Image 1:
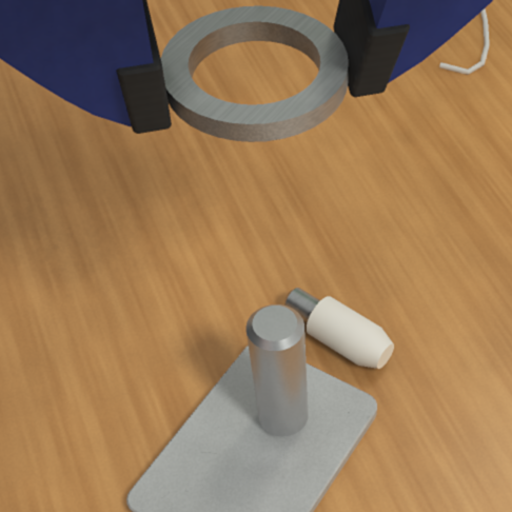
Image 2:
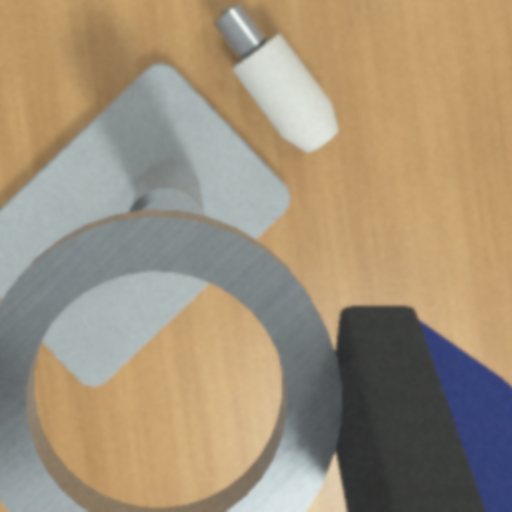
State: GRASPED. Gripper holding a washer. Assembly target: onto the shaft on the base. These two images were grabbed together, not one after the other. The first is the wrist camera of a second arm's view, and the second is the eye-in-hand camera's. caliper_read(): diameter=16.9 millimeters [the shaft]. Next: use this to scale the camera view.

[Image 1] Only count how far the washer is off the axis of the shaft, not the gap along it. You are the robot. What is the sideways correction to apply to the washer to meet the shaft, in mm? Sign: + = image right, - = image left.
-0.9 mm
